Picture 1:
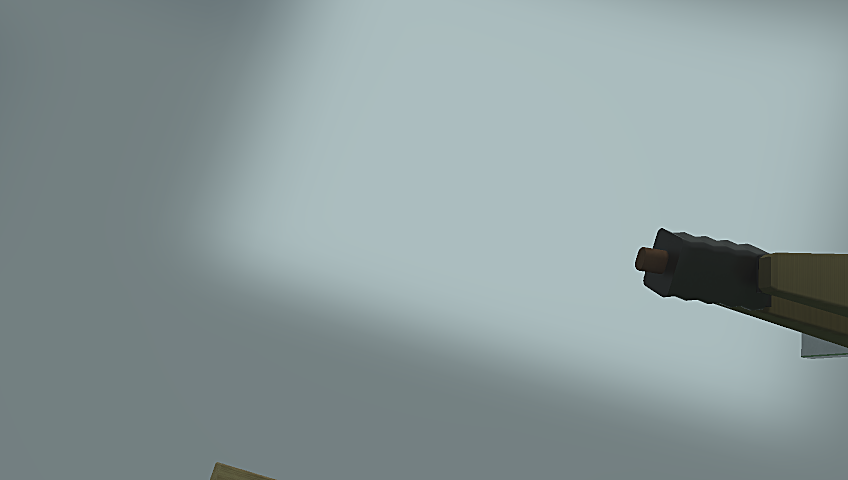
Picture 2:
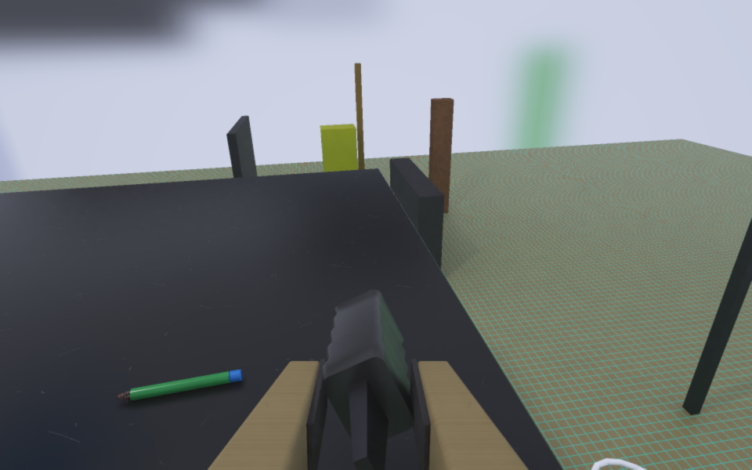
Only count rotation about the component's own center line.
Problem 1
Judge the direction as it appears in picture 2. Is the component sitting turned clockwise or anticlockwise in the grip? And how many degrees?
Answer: Anticlockwise, 26°
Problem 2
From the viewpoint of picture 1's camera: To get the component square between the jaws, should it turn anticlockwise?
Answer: Yes
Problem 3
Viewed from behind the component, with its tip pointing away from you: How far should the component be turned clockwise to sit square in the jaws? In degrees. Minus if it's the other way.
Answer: 26
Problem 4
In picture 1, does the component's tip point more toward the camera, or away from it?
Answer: Toward
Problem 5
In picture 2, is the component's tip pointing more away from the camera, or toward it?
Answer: Away
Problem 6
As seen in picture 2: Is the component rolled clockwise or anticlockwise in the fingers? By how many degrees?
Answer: Anticlockwise, 26°
